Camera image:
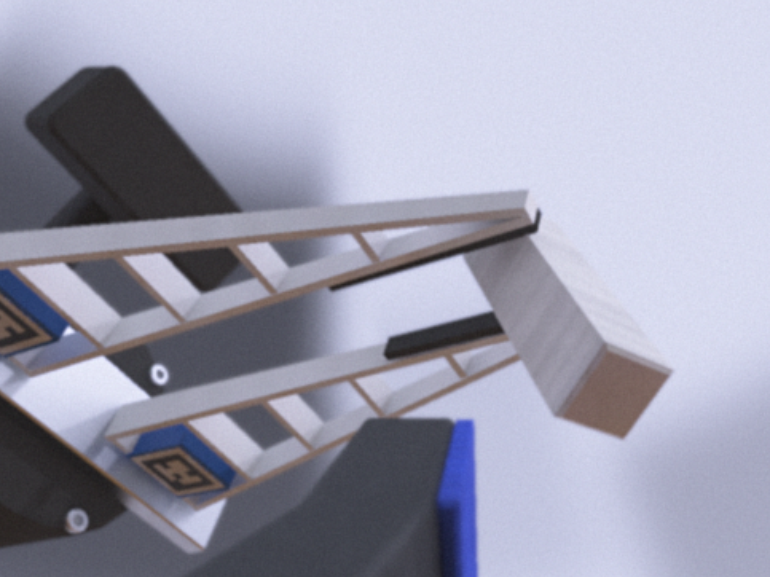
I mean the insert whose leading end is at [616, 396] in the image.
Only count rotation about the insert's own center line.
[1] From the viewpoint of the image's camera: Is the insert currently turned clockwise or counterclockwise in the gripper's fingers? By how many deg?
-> 30° counterclockwise
